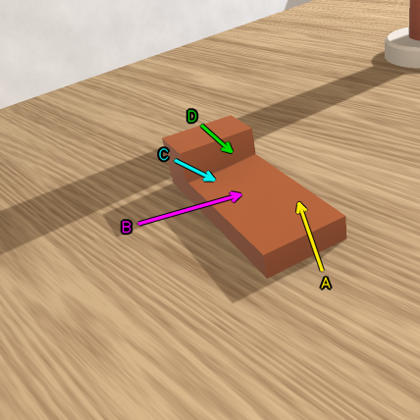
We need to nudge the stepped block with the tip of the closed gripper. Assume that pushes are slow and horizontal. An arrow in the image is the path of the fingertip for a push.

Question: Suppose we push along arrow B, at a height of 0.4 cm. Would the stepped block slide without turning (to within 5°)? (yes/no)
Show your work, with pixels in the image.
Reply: The push goes from [139, 223] to [239, 194].
In the image, it goes mostly right.
The center of mass is at [238, 184]. Projected to the push's height, it's at [240, 194].
The push's line passes through the center of mass.
Pushing right, through the center of mass, slides it with almost no turn.
Answer: yes
